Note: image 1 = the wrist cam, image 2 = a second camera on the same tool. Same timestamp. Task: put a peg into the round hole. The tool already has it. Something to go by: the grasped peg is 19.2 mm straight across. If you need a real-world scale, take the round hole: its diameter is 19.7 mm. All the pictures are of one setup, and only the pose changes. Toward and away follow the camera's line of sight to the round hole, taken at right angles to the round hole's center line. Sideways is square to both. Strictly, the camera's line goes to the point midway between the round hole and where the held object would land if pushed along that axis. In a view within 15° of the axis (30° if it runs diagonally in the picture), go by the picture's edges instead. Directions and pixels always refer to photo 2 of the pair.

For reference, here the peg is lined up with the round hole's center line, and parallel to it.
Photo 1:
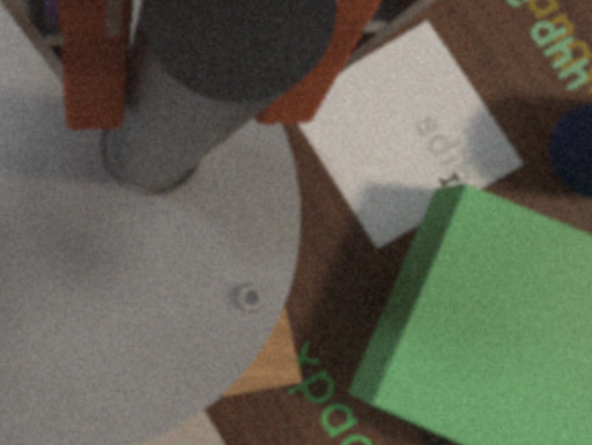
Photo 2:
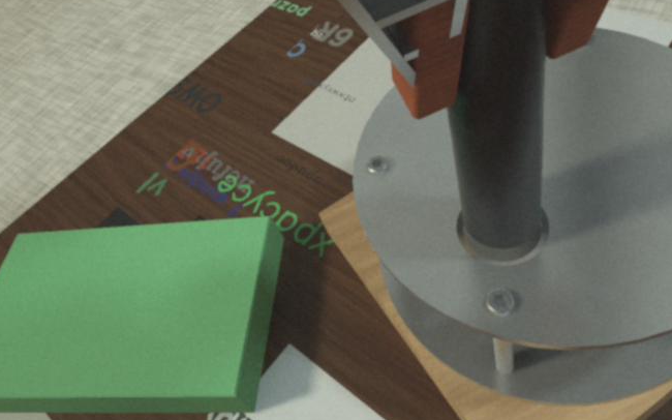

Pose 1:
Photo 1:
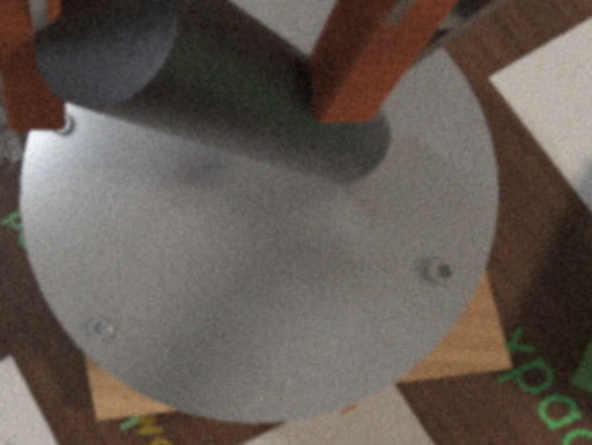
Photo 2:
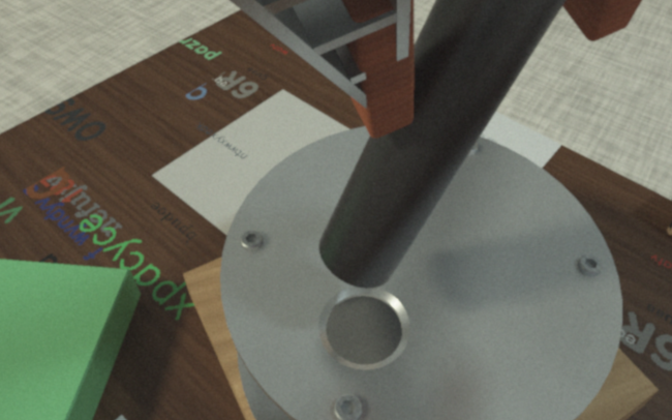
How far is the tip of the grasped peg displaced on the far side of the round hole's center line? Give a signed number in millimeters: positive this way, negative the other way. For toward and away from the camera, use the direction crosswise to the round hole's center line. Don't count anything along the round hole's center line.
6.4
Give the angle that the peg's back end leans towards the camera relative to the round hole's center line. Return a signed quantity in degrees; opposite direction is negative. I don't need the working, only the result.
-7
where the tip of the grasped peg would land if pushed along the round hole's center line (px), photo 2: (354, 302)
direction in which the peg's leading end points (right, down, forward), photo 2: [-0.35, 0.74, 0.58]

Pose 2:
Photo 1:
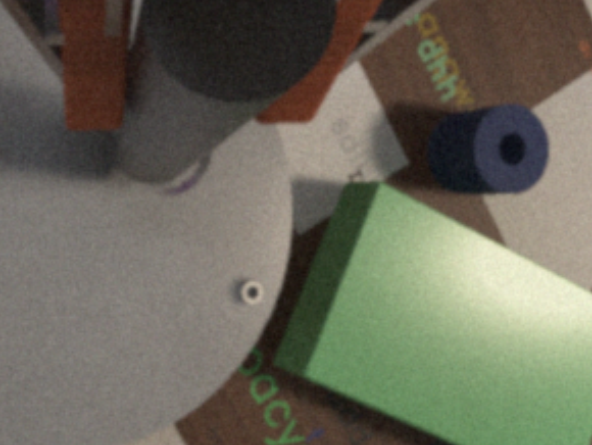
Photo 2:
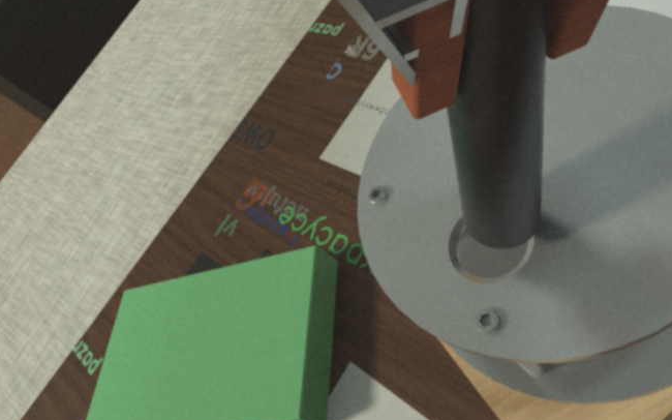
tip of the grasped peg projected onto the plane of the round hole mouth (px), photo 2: (510, 228)
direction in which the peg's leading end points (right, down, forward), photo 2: [0.21, 0.64, 0.74]

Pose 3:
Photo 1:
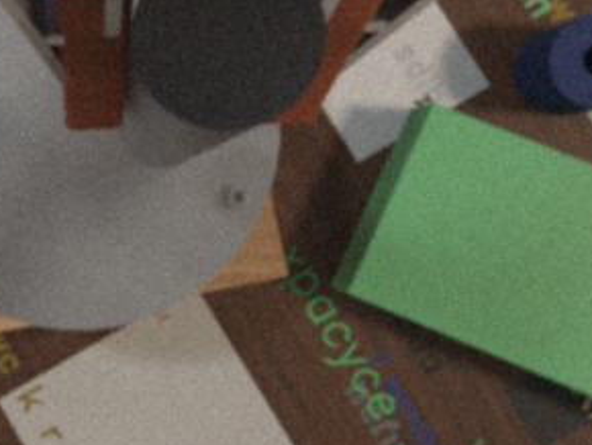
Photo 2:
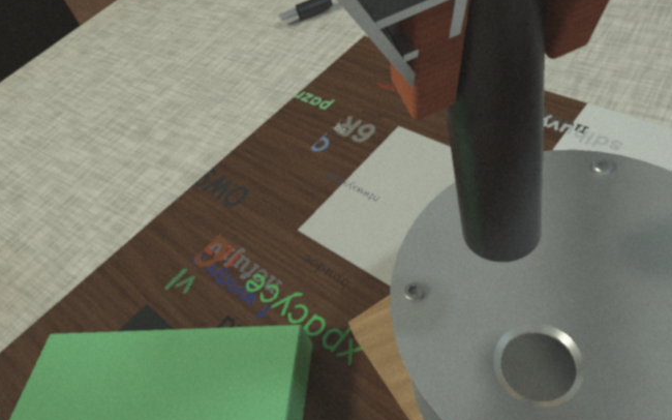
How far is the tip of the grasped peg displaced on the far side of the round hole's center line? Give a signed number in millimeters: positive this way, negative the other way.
16.3
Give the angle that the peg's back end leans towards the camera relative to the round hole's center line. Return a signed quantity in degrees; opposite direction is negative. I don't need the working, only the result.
0
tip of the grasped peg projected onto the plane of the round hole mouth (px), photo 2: (506, 307)
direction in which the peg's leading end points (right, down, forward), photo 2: [0.20, 0.70, 0.69]

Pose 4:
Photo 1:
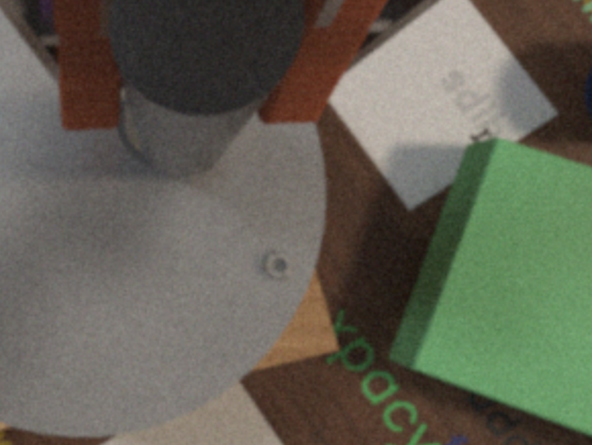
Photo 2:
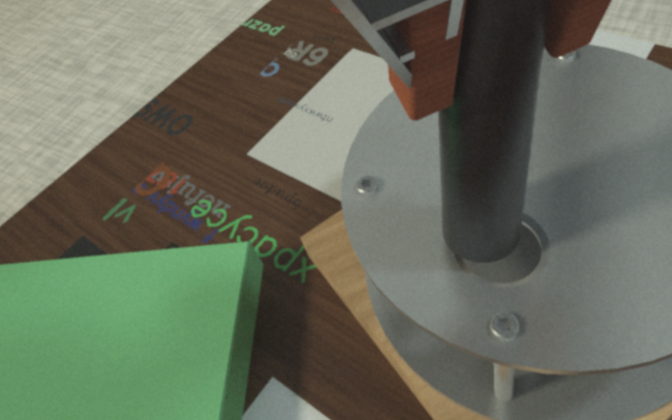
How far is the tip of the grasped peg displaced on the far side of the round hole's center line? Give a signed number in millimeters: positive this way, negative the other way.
2.4
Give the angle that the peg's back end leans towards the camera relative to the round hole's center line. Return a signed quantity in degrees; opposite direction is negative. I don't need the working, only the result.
-3
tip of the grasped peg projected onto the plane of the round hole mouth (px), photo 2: (481, 237)
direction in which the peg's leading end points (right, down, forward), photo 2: [0.12, 0.70, 0.70]
